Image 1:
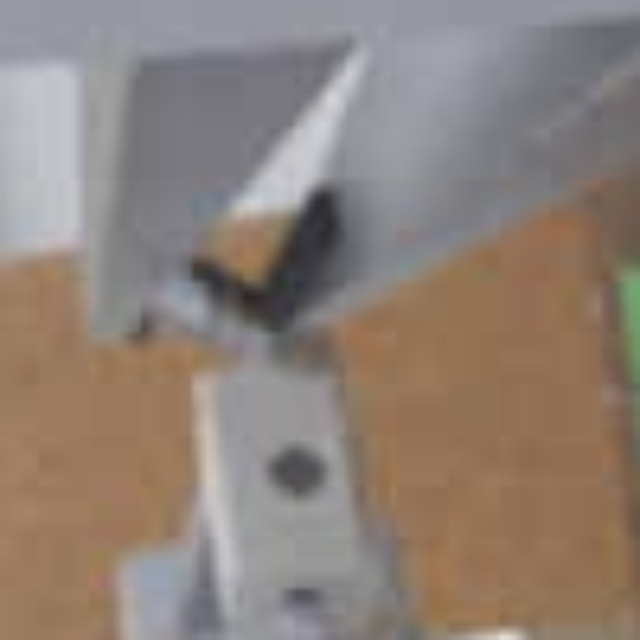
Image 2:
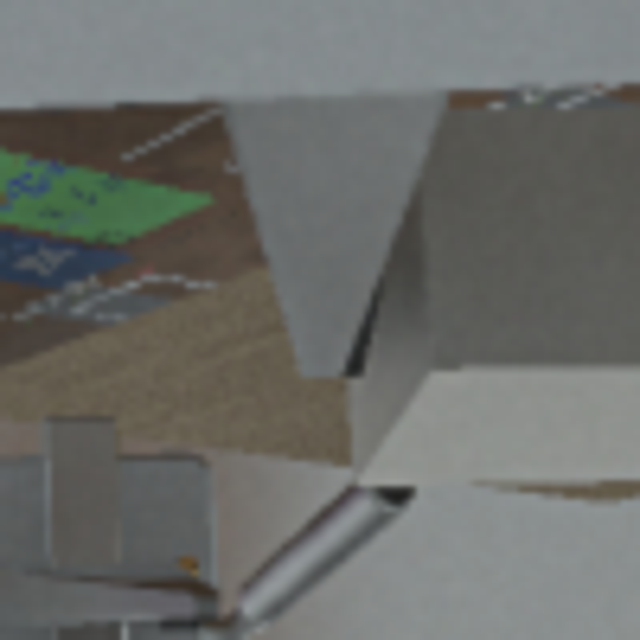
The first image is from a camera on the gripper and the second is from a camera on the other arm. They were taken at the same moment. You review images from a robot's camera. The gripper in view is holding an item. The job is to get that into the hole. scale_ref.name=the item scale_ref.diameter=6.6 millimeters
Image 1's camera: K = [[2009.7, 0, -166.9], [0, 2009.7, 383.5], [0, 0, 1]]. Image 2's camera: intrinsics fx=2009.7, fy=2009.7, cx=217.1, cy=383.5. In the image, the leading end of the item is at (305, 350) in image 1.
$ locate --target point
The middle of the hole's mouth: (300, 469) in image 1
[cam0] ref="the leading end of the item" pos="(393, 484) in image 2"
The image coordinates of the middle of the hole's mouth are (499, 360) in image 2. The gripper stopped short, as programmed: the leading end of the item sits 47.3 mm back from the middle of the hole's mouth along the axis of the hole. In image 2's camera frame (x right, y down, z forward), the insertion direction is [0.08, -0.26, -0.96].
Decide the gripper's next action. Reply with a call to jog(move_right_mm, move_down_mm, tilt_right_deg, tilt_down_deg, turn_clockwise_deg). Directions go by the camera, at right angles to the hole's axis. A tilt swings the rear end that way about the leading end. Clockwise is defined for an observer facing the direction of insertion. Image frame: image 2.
jog(1.7, -0.8, 17, -11, 0)
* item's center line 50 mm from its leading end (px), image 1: (242, 322)
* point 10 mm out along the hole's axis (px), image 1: (301, 444)
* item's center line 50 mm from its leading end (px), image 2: (229, 629)
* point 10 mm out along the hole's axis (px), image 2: (476, 390)
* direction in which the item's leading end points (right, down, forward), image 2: [0.36, -0.43, -0.83]
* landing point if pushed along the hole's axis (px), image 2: (480, 368)
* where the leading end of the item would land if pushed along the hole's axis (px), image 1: (296, 482)
